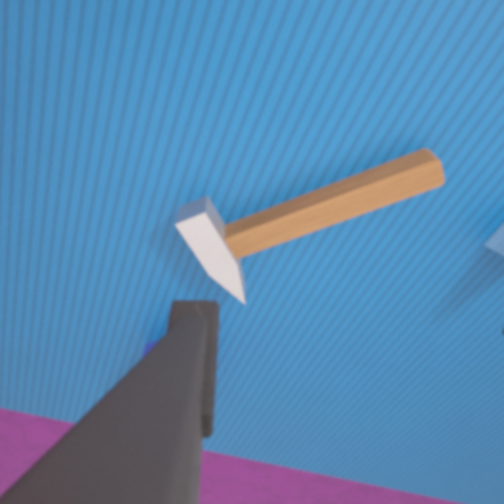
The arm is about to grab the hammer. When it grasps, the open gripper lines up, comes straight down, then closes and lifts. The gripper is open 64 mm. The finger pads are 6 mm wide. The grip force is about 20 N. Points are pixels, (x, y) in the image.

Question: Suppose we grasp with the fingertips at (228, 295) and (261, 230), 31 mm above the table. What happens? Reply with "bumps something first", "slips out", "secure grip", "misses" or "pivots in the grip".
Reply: misses
